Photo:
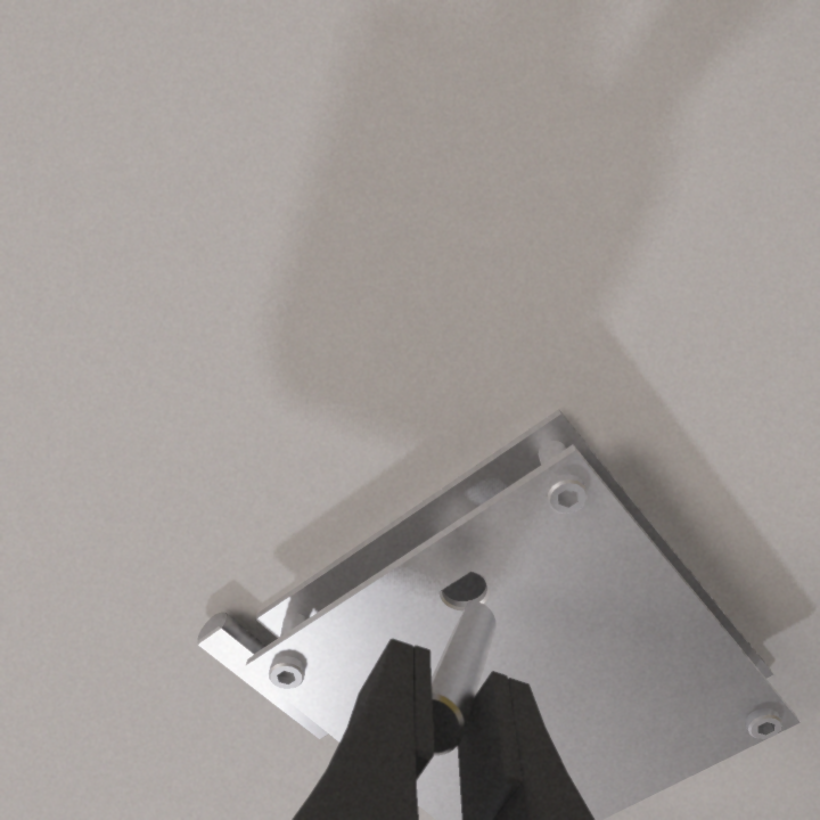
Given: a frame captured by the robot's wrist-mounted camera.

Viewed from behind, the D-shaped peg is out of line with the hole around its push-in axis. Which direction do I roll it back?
Clockwise
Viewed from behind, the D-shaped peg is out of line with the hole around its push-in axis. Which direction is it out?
Counterclockwise
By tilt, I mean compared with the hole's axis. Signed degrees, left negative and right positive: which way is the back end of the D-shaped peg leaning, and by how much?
-10°
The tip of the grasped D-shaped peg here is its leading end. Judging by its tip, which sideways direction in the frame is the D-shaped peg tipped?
Right
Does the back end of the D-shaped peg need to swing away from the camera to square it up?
Yes
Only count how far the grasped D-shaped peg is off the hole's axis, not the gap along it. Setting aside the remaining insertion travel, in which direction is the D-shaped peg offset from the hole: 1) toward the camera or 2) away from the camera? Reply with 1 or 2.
1
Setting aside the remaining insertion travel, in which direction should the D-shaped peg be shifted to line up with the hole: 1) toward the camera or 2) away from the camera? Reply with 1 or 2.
2
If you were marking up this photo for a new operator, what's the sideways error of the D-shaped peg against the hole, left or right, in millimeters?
Right, 0.8 mm
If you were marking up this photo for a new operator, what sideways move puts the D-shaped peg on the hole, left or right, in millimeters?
Left, 0.8 mm
